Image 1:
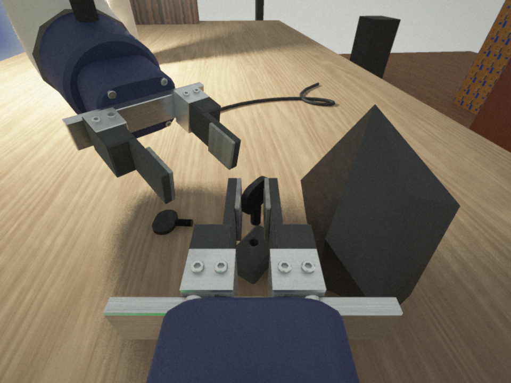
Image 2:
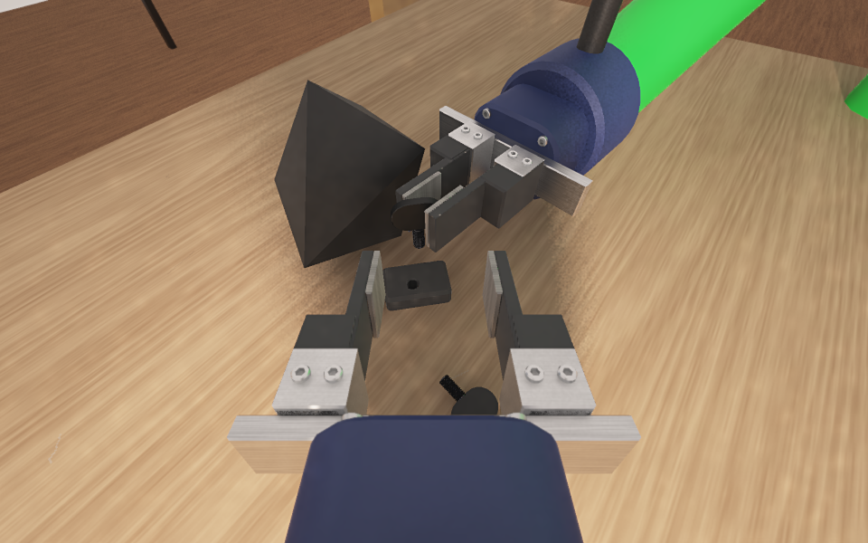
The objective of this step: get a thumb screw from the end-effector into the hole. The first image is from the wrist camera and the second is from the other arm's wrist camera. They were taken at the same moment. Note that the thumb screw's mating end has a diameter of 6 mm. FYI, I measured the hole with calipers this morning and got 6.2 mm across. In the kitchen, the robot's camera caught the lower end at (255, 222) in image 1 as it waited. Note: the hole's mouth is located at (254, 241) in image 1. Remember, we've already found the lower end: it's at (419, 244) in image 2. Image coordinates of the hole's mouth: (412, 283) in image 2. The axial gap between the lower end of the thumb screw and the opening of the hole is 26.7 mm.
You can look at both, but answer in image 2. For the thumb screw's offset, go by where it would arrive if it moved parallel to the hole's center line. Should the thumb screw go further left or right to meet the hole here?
left

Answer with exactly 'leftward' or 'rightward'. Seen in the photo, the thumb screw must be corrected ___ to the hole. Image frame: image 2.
leftward

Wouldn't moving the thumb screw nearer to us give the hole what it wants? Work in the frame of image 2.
Yes

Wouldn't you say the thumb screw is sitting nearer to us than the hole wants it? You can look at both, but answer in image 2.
No
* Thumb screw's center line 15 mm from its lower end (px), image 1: (255, 202)
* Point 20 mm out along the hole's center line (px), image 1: (254, 221)
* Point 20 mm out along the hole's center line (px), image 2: (410, 261)
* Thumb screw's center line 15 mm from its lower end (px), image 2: (417, 223)
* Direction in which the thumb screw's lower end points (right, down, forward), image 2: [0.01, 0.59, 0.81]
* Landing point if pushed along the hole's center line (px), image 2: (421, 275)
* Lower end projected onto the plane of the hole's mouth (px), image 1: (255, 250)

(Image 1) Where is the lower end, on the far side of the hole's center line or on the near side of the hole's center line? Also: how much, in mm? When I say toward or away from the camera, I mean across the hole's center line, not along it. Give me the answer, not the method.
Near side, 7.4 mm

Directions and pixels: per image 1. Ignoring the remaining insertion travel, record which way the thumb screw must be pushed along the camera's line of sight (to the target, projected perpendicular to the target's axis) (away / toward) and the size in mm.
Away, 7.4 mm
